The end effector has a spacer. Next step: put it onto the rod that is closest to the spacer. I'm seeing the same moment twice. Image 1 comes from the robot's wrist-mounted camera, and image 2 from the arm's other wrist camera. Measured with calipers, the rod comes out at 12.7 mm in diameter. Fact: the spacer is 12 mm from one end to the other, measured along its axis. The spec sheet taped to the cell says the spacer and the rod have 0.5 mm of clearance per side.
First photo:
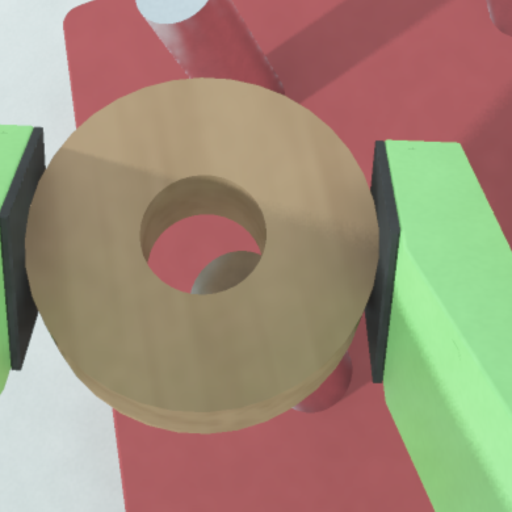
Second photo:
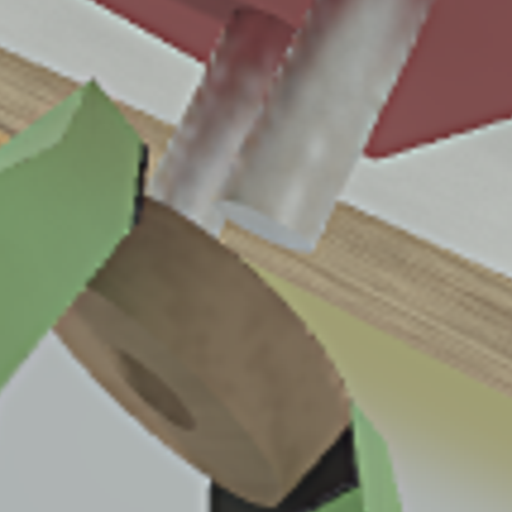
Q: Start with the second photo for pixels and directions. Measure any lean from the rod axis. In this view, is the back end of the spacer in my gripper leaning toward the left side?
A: Yes
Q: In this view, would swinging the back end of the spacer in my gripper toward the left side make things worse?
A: Yes
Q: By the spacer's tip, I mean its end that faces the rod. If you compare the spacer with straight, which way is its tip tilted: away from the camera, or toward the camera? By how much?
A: Away from the camera, 10 degrees
